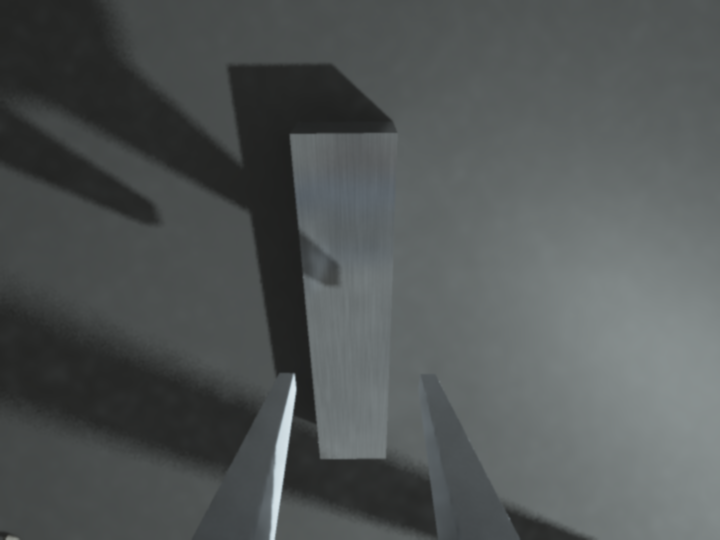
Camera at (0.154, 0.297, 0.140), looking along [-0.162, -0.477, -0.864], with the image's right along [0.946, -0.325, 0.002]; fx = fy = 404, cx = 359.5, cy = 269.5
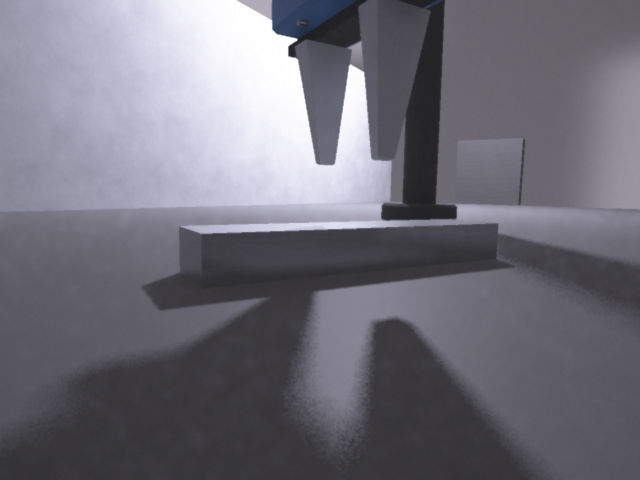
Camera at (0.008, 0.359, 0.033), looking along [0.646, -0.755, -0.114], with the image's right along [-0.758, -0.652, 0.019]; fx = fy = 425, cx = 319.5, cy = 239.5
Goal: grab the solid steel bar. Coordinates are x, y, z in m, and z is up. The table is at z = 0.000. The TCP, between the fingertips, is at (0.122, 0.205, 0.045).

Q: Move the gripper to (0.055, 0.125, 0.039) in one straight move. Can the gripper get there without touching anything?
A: Yes.
